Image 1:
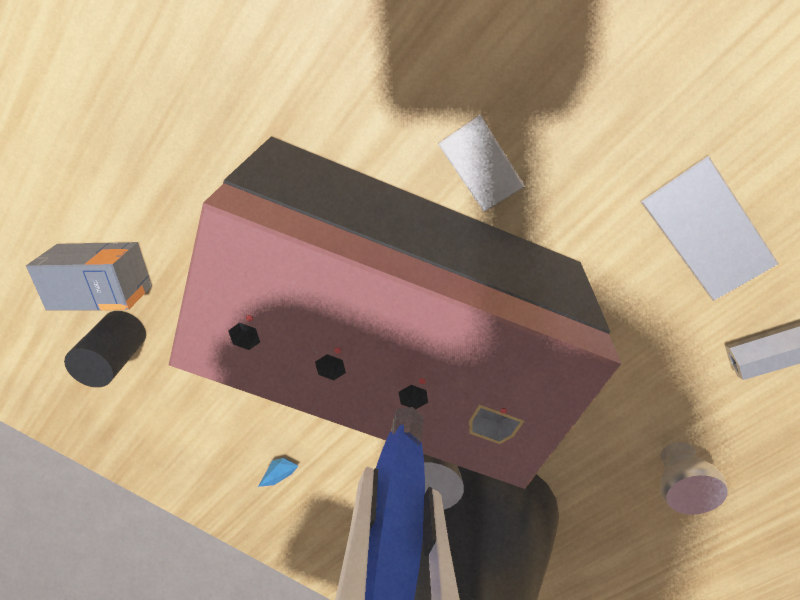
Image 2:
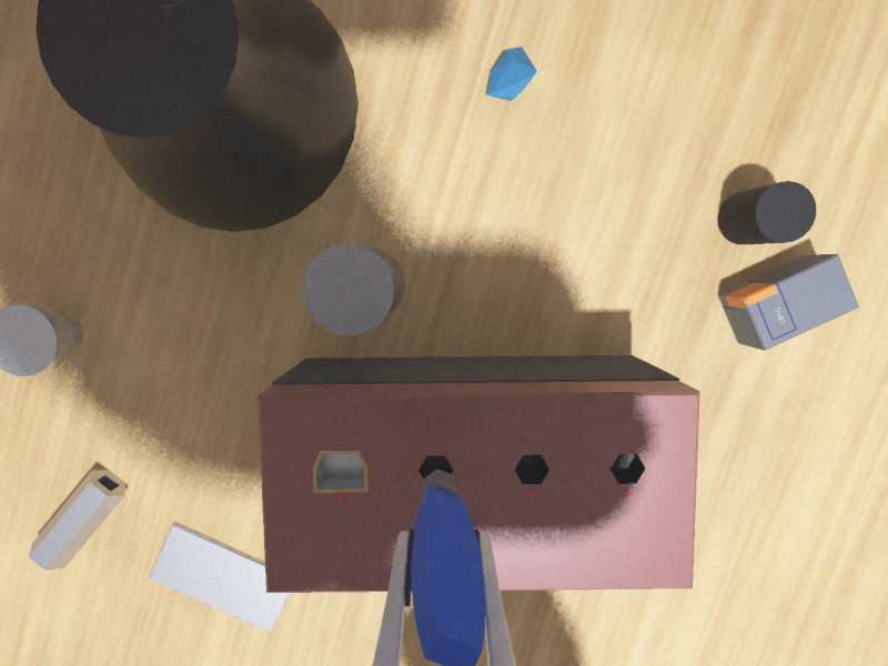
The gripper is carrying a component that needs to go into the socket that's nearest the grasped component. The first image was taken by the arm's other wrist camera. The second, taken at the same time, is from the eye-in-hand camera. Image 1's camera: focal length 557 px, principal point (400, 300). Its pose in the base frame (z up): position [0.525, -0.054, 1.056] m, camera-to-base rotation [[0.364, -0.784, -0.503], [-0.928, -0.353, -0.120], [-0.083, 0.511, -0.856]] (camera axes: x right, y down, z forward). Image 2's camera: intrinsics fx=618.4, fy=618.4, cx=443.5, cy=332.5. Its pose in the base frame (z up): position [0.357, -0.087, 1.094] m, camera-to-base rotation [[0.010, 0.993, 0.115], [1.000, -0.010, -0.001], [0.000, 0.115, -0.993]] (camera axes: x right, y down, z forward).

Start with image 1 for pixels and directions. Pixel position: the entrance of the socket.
(413, 397)
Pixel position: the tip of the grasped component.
(408, 418)
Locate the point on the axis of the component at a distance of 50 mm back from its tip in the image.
(387, 569)
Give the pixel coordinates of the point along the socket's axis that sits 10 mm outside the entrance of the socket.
(411, 419)
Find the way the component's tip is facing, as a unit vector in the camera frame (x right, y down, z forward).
[0.10, -0.46, 0.88]
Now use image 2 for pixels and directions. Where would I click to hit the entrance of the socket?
(436, 470)
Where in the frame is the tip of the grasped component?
(439, 484)
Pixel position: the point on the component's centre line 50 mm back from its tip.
(448, 591)
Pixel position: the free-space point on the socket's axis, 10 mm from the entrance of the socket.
(435, 483)
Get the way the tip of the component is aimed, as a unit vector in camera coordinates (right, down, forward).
[-0.04, -0.16, 0.99]
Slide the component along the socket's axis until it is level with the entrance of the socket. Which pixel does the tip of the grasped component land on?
(439, 471)
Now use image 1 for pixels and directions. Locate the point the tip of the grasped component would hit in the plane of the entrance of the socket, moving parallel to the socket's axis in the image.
(410, 395)
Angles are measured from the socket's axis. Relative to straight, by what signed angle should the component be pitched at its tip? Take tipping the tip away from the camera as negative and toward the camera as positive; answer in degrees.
+3°
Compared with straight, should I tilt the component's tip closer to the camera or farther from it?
Closer to the camera.
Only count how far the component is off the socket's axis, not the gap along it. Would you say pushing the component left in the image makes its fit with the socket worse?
Yes
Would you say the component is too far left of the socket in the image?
Yes
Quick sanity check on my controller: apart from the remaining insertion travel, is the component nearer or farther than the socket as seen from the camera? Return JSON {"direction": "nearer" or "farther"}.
{"direction": "nearer"}
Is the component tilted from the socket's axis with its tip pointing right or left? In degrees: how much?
Right, 1°
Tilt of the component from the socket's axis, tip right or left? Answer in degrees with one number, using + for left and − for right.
-1
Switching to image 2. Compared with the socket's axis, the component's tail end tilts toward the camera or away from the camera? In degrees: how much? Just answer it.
Away, 2°
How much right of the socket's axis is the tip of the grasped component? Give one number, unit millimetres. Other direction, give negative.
1.1
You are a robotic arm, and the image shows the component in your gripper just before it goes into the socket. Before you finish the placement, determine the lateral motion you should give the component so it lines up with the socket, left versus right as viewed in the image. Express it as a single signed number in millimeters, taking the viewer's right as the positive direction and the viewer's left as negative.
-1.1 mm
